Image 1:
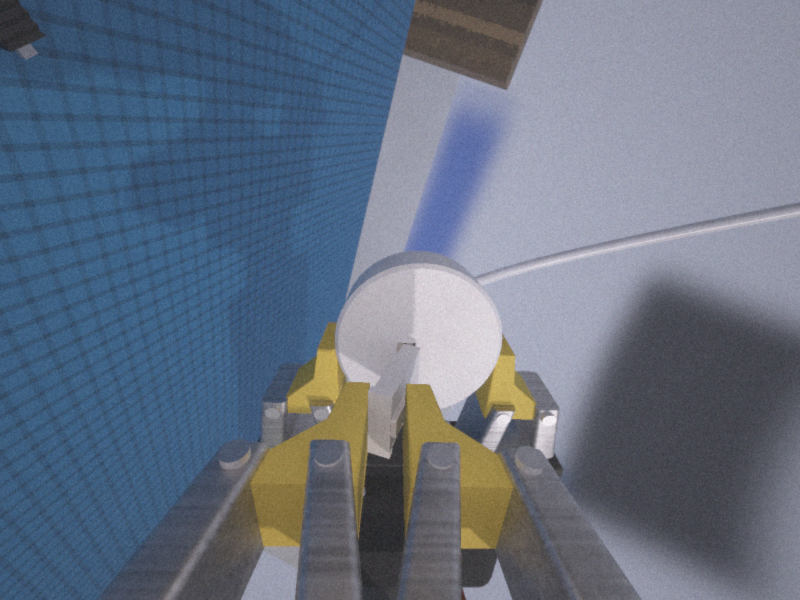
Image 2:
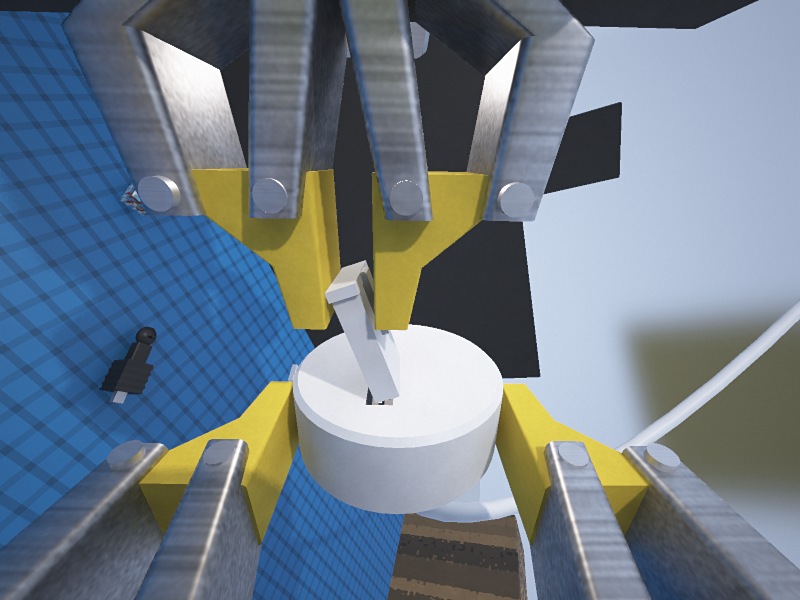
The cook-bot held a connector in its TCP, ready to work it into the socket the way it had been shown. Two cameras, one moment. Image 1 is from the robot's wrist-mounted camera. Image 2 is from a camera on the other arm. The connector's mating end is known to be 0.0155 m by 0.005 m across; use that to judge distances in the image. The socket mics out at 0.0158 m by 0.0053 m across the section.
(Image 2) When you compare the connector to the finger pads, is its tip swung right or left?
right
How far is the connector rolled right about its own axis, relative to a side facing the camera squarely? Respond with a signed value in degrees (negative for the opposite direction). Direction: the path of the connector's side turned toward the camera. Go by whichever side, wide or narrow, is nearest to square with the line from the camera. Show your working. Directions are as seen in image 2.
Across its tip, its midline runs from [378, 380] to [400, 374]
Square to the camera, that would run from [378, 382] to [400, 373]
So it's rolled about 14° left
So: -14
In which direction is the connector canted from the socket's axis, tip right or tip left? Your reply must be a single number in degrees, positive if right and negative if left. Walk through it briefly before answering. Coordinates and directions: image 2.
Tip at [389, 377]
20 mm back along its center line: [356, 296]
If it were straight, that would be at [389, 291]
The difference has a component of 33.5 px left
At about 5.1 px/mm, that's 33.5 / 5.1 = 6.6 mm
Its rear end leans asin(6.6 / 20) = 19° that way, so its tip points right
So: 19
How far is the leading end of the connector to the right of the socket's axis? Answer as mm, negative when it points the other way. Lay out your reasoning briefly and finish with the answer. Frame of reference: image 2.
Tip at [389, 377], socket at [381, 381]
Gap along the axis ≈ 0.9 mm
Pushed straight in, it lands at [389, 381]
Its miss has a component of 8.0 px right
Scale that way ≈ 4.57 px/mm
Offset = 8.0 / 4.57 = 1.8 mm
So: 1.8
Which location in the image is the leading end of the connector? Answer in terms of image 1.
[410, 368]
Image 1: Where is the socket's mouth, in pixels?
[404, 366]
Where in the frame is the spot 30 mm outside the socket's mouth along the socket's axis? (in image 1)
[408, 447]
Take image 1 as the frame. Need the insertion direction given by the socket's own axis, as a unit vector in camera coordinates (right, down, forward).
[-0.02, -0.35, 0.94]
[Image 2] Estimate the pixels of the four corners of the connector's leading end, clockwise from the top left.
[380, 362], [400, 356], [400, 397], [376, 404]
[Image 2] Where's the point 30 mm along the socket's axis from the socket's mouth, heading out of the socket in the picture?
[380, 244]
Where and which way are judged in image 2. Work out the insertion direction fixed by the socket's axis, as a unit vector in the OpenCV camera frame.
[-0.02, 0.94, 0.34]
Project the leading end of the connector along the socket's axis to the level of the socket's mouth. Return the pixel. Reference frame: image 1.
[410, 366]
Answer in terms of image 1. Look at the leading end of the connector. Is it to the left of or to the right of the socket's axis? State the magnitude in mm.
right, 1.7 mm
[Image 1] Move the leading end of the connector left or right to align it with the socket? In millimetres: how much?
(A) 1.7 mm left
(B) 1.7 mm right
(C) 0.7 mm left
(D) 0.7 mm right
A
